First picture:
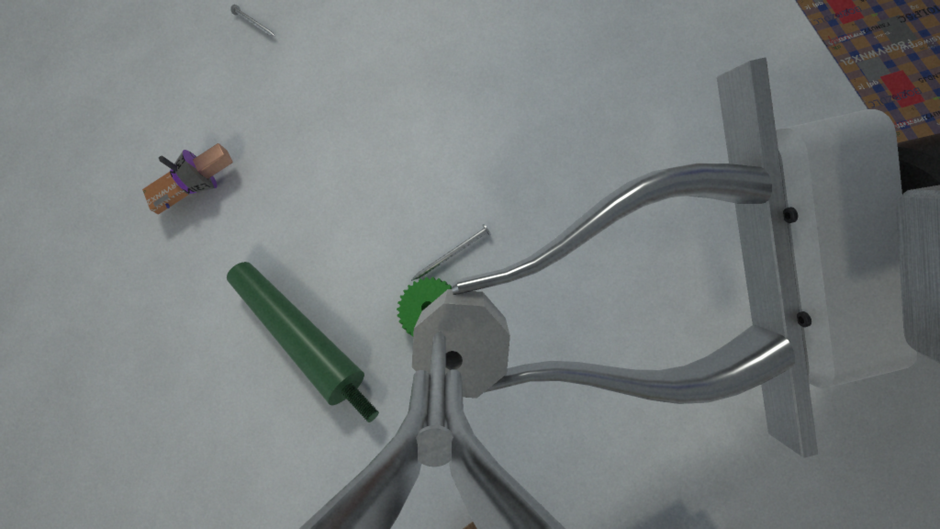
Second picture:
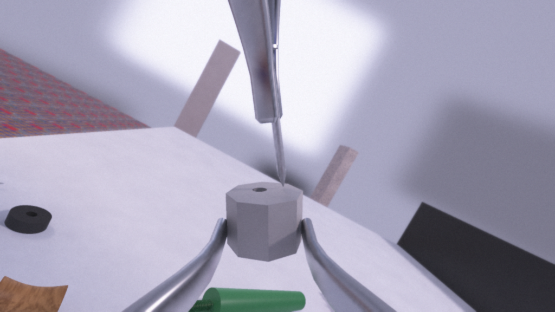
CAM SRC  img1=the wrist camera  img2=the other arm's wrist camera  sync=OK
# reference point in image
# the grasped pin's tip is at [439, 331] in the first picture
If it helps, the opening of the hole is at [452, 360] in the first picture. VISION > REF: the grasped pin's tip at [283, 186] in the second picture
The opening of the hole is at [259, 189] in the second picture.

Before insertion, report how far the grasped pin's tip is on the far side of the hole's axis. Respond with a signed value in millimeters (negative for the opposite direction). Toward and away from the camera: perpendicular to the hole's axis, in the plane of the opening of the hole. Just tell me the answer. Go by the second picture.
1.6
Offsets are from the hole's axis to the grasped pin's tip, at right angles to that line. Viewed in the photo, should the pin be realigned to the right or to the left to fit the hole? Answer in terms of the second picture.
Left
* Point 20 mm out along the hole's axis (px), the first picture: [448, 387]
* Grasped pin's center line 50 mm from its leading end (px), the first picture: [435, 430]
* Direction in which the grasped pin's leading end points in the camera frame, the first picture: [-0.05, -0.25, 0.97]
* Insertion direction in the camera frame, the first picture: [0.00, -0.14, 0.99]
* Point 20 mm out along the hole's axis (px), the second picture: [259, 141]
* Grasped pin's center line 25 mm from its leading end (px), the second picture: [276, 126]
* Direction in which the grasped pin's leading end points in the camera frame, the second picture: [0.11, 0.97, 0.21]
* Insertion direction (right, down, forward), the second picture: [0.00, 0.98, 0.18]
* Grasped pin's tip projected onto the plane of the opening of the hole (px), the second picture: [283, 188]
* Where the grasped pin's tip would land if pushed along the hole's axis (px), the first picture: [439, 330]
